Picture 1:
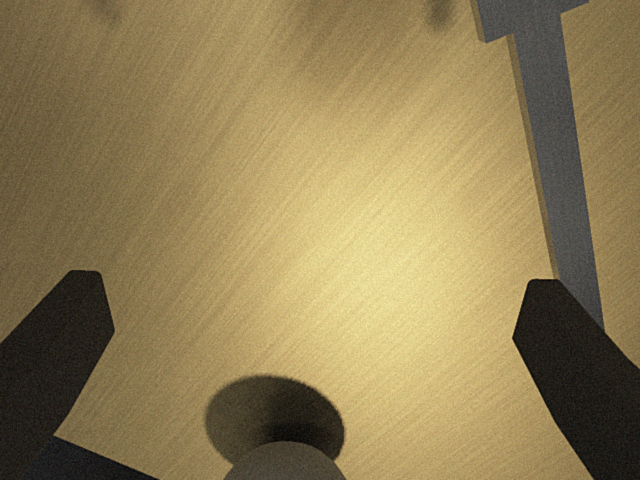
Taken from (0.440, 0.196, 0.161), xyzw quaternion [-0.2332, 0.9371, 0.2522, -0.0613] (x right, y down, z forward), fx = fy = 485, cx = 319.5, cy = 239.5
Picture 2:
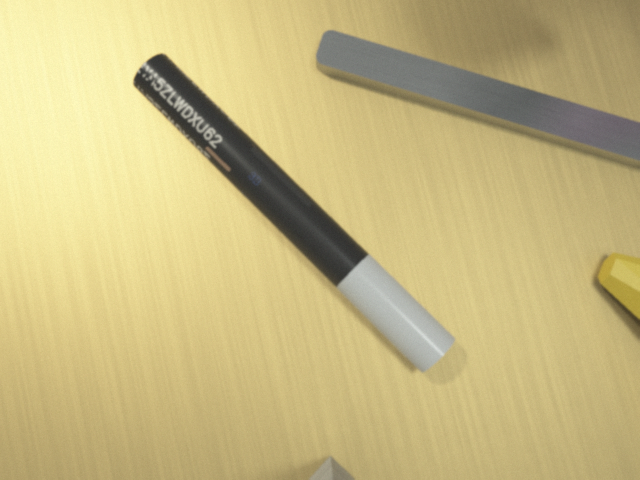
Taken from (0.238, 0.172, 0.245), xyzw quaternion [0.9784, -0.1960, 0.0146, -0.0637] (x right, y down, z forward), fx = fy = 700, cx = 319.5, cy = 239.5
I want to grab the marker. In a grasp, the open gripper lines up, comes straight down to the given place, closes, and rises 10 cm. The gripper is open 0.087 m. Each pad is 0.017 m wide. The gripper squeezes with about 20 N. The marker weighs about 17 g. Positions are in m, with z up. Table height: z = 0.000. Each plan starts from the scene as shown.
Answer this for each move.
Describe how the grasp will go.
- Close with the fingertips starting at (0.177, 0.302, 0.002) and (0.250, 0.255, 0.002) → It slips out as the fingers close.
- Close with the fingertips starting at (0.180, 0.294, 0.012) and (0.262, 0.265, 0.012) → It slips out as the fingers close.
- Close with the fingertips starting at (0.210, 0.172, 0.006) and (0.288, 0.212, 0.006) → It's held firmly, and lifts cleanly.
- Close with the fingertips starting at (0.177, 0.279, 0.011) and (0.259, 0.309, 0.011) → The fingers miss it, and close on air.
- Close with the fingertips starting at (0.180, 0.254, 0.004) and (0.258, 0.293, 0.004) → It's held firmly, and lifts cleanly.
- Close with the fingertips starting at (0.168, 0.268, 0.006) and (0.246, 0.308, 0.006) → The fingers miss it, and close on air.
